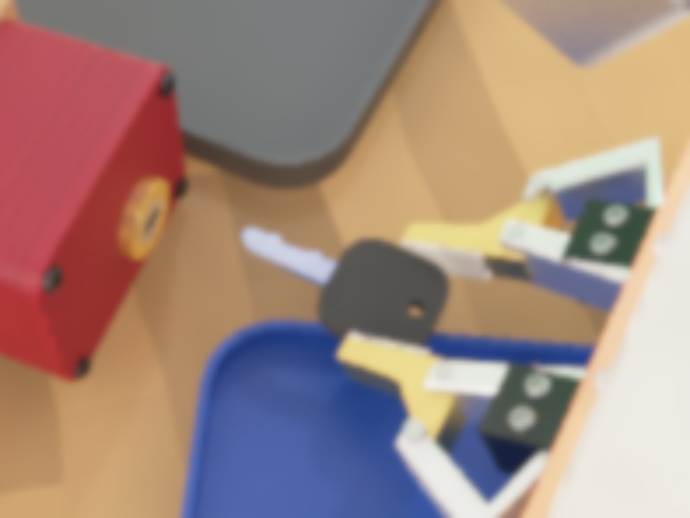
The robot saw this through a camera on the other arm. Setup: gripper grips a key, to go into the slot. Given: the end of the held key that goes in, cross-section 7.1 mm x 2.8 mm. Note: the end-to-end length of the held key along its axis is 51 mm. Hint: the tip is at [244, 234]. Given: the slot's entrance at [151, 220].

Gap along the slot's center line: 25.5 mm
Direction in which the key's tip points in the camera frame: [-0.87, -0.40, 0.29]
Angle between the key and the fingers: 25 degrees
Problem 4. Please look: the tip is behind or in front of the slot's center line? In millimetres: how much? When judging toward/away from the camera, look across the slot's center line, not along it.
Hard to tell from this view: probably between 15.0 mm in front and 2.0 mm in front. A closer look or another angle would help.
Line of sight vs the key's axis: 74 degrees
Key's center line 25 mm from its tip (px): [335, 276]
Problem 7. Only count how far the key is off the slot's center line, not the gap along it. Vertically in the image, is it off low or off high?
High
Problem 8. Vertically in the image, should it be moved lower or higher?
Lower
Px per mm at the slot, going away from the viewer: 1.2
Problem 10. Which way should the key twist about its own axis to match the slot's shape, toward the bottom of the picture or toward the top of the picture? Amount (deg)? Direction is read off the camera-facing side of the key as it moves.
Unclear from this view: somewhere between 9 degrees up and 48 degrees down. A closer look or another angle would help.
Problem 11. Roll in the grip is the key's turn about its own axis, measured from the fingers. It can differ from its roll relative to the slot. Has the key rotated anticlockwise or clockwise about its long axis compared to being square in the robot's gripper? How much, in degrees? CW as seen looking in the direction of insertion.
Unclear from this view: somewhere between 42 degrees clockwise and 15 degrees anticlockwise. A closer look or another angle would help.
